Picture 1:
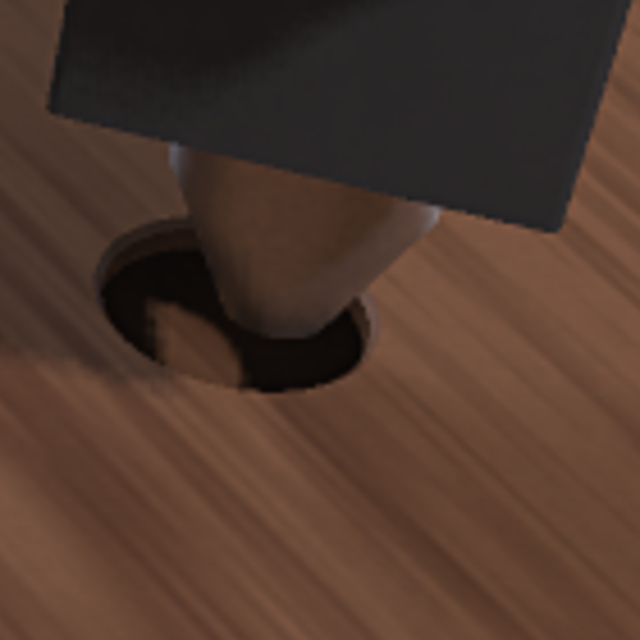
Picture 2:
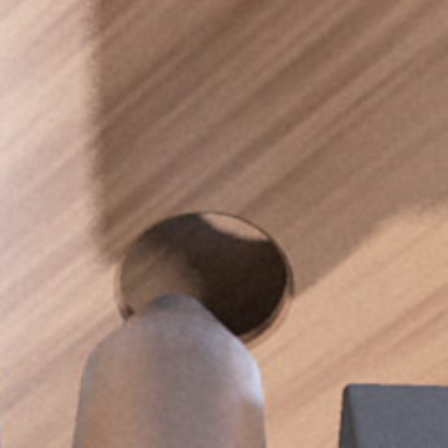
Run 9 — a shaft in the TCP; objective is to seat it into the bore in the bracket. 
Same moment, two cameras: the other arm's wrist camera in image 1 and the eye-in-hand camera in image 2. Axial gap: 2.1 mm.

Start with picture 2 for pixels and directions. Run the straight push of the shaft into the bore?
No. Shift the shaft 2.5 mm right and 1.9 mm towards the camera. Then push it straight in.
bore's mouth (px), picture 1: [237, 301]
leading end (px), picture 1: [274, 305]
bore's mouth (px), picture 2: [203, 288]
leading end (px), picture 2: [173, 321]
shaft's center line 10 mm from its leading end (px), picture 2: [170, 403]
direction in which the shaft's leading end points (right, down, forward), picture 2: [0.04, -0.42, 0.91]
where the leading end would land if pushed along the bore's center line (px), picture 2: [174, 306]
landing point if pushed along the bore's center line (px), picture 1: [266, 336]
